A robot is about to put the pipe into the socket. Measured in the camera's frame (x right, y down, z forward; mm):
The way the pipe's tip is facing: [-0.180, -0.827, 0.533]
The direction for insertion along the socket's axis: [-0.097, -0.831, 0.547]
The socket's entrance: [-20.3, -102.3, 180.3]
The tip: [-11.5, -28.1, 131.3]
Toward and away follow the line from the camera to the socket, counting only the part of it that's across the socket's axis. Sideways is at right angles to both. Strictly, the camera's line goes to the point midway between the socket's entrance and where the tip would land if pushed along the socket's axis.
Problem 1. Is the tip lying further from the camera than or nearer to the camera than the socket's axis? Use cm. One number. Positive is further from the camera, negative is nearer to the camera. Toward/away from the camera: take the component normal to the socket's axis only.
-0.01
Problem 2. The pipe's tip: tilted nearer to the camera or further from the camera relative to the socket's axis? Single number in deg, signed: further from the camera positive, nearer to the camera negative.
0
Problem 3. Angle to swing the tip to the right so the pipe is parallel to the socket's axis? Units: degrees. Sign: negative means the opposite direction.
5
